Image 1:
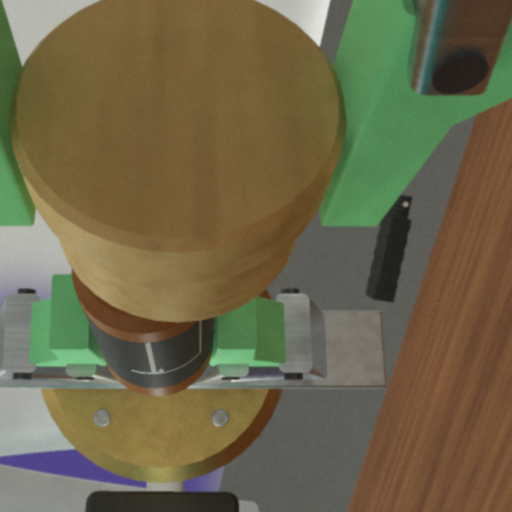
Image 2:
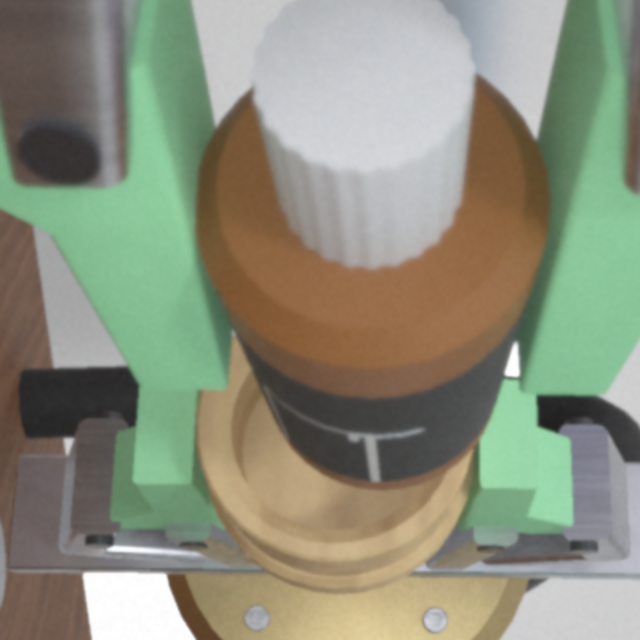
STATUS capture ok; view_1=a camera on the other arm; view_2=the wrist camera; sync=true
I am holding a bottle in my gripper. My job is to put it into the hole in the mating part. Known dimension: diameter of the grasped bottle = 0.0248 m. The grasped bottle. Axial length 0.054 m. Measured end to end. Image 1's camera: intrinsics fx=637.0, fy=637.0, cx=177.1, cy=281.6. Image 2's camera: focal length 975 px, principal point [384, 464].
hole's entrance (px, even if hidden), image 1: [177, 211]
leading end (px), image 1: [143, 260]
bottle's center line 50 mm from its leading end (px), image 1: [160, 356]
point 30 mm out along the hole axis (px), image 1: [177, 295]
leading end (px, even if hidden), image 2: [383, 383]
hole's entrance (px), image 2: [335, 422]
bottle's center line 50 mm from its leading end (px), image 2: [365, 116]
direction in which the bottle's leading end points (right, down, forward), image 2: [0.02, 0.24, 0.97]
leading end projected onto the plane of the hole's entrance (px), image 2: [381, 422]
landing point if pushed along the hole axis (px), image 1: [138, 211]

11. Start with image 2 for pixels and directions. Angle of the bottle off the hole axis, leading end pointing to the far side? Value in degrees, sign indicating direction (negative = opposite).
0

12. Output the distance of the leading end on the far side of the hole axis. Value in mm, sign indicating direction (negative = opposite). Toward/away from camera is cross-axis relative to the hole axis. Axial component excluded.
0

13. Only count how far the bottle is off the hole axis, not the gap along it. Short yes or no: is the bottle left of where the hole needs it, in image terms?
No

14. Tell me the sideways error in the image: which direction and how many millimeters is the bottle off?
Right, 6 mm

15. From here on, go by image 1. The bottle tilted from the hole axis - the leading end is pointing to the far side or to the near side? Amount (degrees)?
0 degrees
